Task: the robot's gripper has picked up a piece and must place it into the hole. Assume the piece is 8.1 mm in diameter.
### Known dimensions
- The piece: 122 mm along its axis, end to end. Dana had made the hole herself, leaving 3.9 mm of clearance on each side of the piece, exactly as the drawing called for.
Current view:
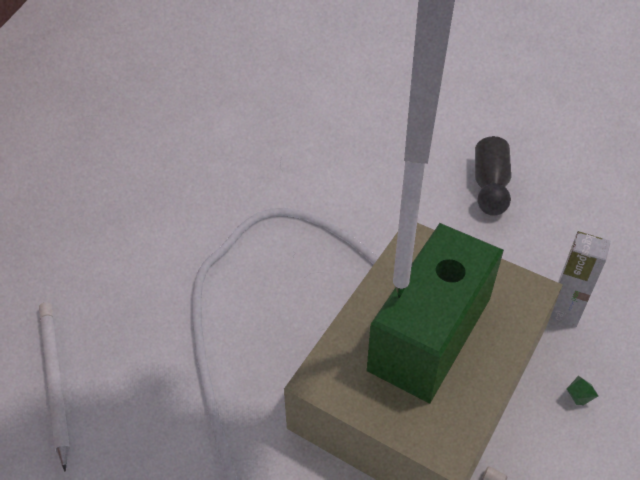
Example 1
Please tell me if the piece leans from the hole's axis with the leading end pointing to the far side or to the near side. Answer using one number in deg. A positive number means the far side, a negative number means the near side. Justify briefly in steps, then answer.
If it were straight, the piece would be seen about 37° from end-on
It's seen about 34° from end-on
Its top leans 37 - 34 = 3° to the near side, so its leading end points to the far side
Final answer: 3
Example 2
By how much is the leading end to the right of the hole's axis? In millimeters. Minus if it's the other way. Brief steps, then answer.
Leading end at (399, 297), hole at (450, 270)
Gap along the axis ≈ 0.2 mm
Pushed straight in, it lands at (399, 297)
Its miss has a component of 46.2 px left
Scale that way ≈ 1.93 px/mm
Offset = 46.2 / 1.93 = 23.9 mm
Final answer: -23.9
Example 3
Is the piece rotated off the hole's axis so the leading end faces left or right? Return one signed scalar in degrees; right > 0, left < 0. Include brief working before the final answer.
Leading end at (399, 297)
50 mm back along its center line: (406, 237)
If it were straight, that would be at (407, 233)
The difference has a component of 0.3 px left
At about 2.16 px/mm, that's 0.3 / 2.16 = 0.1 mm
Its top leans asin(0.1 / 50) = 0° that way
Final answer: 0
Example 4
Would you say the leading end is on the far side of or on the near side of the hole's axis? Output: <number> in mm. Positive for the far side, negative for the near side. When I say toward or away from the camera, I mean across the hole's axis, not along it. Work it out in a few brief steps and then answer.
Leading end at (399, 297), hole at (450, 270)
Gap along the axis ≈ 0.2 mm
Pushed straight in, it lands at (399, 297)
Its miss has a component of 35.1 px to the near side
Scale that way ≈ 1.49 px/mm
Offset = 35.1 / 1.49 = 23.6 mm
Final answer: -23.6
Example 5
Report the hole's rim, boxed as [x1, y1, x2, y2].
[435, 259, 465, 282]
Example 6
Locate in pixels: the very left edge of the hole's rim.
(435, 268)
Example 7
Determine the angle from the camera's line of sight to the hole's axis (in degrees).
40°
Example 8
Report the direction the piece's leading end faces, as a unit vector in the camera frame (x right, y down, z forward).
[0.03, 0.62, 0.79]
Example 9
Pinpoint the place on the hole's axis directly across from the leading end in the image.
(450, 270)
